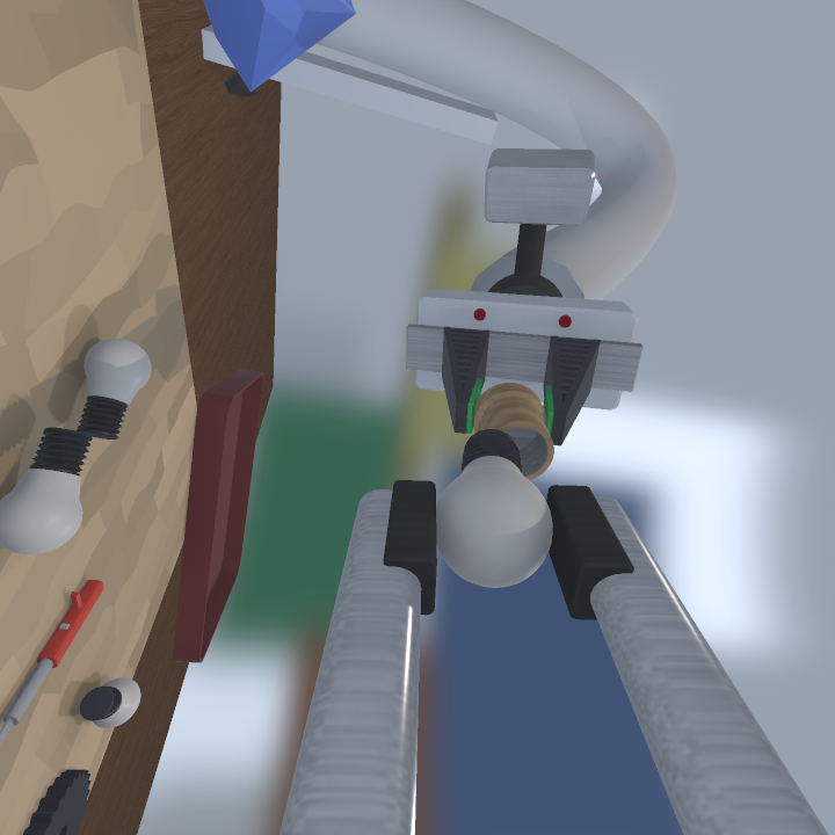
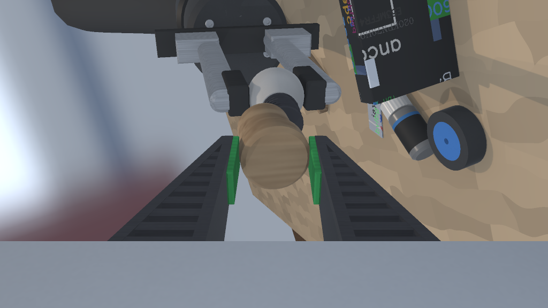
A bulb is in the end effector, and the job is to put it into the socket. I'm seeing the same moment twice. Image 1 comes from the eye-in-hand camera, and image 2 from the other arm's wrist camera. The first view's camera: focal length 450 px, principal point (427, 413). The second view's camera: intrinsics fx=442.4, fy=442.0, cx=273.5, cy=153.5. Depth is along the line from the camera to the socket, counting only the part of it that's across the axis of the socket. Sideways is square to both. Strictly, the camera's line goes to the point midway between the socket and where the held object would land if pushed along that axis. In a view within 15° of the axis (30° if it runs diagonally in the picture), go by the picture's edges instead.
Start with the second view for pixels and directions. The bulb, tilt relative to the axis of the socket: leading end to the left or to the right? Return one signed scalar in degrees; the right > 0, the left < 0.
-5
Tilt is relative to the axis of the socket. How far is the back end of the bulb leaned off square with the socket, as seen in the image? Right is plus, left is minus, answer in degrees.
5°
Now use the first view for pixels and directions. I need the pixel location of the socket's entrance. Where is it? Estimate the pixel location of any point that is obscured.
(518, 453)
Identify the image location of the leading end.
(491, 452)
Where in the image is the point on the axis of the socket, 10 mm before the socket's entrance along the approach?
(525, 474)
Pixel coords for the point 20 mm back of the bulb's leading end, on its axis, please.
(491, 499)
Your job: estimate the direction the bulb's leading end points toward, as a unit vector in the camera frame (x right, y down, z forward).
[0.12, -0.41, 0.90]
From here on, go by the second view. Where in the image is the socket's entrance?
(263, 127)
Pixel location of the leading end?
(283, 125)
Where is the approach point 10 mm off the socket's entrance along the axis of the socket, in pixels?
(259, 116)
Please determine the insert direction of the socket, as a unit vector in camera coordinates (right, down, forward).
[0.18, 0.44, -0.88]
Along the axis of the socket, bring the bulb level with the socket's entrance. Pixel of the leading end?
(284, 125)
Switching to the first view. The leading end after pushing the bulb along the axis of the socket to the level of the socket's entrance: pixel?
(490, 451)
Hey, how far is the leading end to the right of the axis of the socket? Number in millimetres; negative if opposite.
-6.7
